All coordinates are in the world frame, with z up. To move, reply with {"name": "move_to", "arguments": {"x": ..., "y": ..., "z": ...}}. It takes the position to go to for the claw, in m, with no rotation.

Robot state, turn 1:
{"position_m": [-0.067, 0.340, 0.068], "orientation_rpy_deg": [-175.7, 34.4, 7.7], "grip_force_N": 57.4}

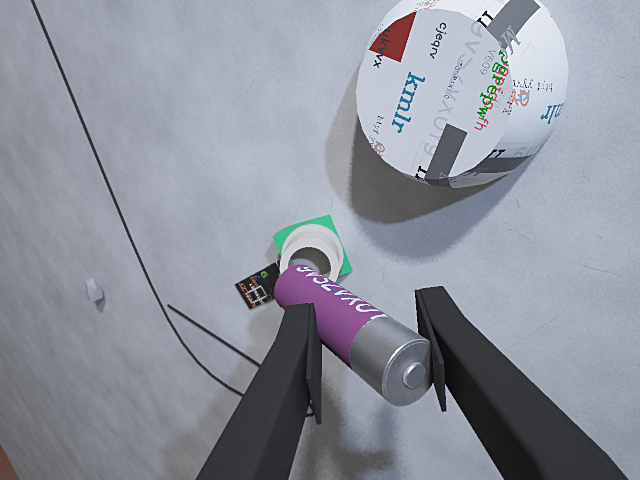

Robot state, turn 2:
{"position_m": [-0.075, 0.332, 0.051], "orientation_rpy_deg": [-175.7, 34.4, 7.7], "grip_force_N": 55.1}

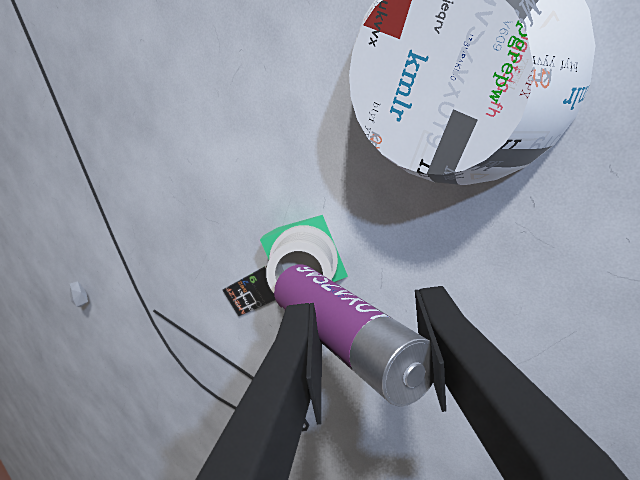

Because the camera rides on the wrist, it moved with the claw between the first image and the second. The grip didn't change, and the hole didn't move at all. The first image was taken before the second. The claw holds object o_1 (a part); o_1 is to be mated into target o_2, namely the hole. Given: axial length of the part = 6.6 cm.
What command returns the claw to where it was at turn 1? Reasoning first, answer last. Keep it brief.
Now at [-0.075, 0.332, 0.051]
Move by [0.008, 0.008, 0.017]
x: -0.075 + 0.008 = -0.067
y: 0.332 + 0.008 = 0.340
z: 0.051 + 0.017 = 0.068
Final answer: {"name": "move_to", "arguments": {"x": -0.067, "y": 0.340, "z": 0.068}}
